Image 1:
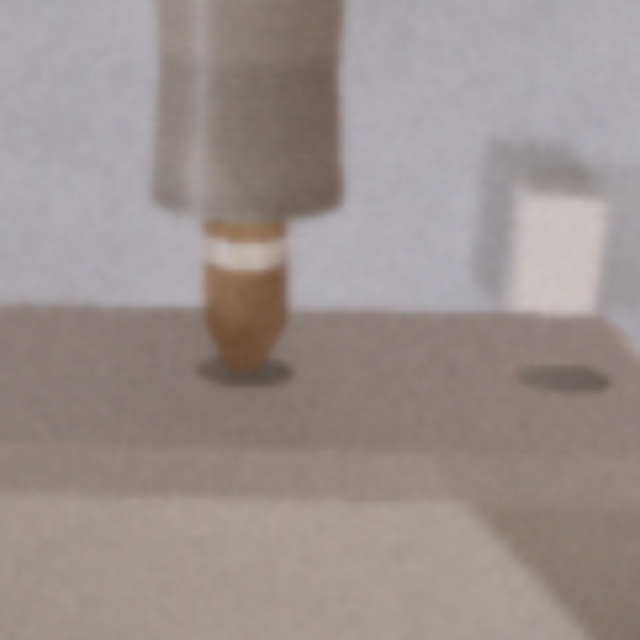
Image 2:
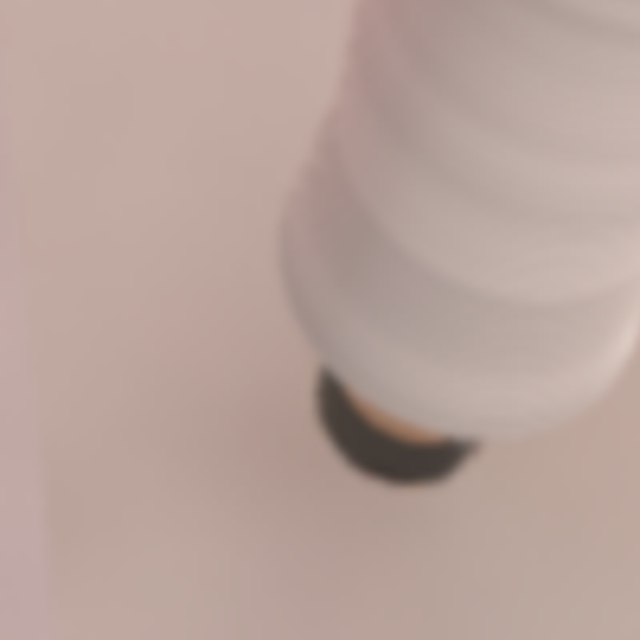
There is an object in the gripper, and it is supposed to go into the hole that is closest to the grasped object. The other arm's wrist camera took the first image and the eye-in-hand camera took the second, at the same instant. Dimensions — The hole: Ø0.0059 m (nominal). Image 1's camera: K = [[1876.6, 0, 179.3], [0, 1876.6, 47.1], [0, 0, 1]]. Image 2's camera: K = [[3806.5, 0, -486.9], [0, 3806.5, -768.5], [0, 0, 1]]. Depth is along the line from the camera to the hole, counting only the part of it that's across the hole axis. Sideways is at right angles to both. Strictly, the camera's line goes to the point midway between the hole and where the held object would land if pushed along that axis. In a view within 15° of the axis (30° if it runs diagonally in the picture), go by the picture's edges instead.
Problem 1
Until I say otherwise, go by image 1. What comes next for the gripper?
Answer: It's lined up and straight, so guide it straight in.
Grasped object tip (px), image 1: (243, 367)
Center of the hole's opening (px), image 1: (246, 370)
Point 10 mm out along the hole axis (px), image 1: (248, 217)
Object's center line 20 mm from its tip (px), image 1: (248, 57)
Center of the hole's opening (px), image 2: (399, 403)
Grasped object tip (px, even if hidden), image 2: (400, 405)
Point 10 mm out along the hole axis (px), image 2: (450, 279)
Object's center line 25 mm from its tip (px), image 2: (542, 66)
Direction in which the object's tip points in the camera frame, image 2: [0.00, 0.65, 0.76]
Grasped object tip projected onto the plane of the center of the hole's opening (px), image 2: (399, 407)
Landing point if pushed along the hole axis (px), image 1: (243, 370)
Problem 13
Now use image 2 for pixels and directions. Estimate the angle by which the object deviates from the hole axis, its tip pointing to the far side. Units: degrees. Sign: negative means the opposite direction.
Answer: 0
